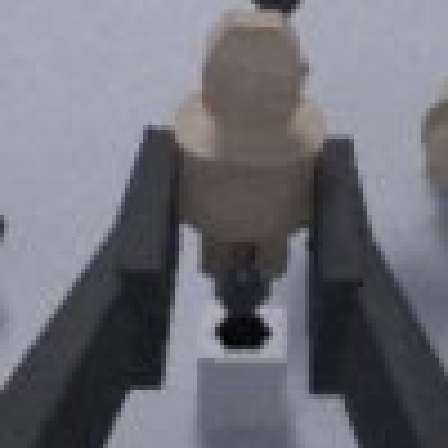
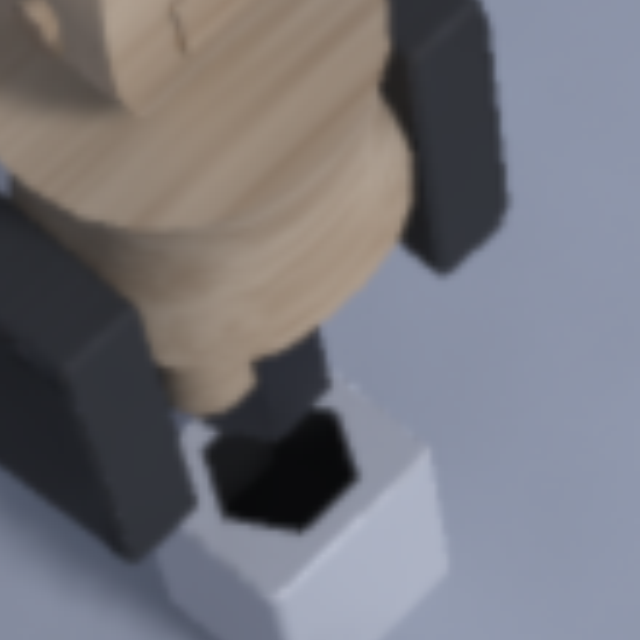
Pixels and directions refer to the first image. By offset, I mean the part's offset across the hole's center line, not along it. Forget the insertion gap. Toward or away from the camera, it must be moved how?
Away from the camera

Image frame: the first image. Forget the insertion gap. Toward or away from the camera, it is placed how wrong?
Too much toward the camera
